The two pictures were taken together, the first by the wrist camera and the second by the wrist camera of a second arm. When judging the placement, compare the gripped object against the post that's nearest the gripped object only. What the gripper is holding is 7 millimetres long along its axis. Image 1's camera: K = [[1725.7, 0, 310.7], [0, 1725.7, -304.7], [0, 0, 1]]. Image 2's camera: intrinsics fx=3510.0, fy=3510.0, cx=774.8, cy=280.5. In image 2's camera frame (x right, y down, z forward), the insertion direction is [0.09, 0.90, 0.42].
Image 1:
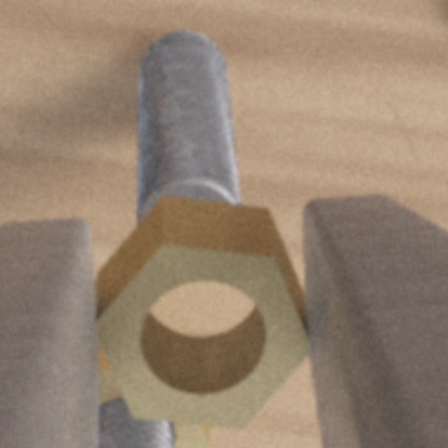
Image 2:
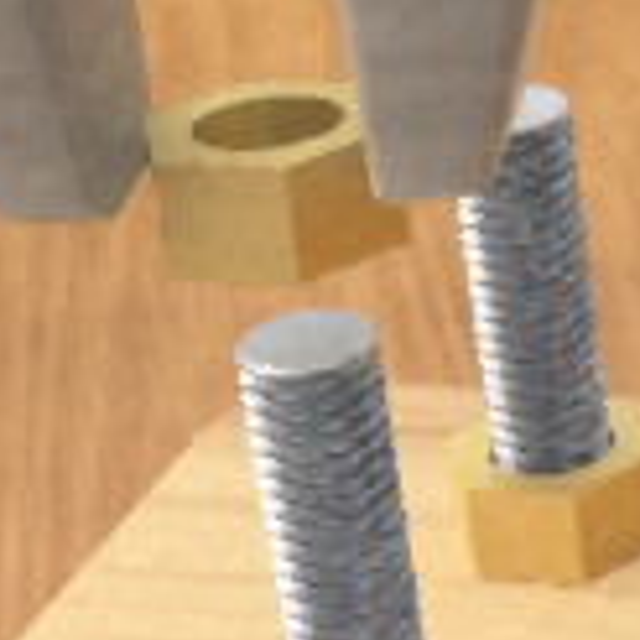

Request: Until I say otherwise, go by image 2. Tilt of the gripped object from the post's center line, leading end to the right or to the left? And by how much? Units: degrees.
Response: 1.6 degrees left

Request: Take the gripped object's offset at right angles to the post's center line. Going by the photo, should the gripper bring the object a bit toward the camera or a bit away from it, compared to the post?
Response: A bit toward the camera, 1.4 mm.

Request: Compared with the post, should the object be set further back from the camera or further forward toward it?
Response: Further forward

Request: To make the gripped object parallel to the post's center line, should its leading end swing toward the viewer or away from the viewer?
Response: Away

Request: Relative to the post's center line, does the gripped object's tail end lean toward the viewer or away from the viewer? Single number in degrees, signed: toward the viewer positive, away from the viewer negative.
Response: -2.3
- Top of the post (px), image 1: [190, 229]
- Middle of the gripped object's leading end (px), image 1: [202, 282]
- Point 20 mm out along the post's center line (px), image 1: [197, 383]
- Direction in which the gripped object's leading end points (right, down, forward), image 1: [-0.08, -0.21, 0.97]
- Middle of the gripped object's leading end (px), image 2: [284, 240]
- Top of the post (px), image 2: [305, 338]
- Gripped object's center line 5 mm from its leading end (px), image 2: [272, 153]
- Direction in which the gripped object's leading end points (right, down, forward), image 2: [0.07, 0.92, 0.39]
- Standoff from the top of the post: 5.3 mm
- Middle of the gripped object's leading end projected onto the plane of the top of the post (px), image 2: [298, 328]
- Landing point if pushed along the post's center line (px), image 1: [199, 245]
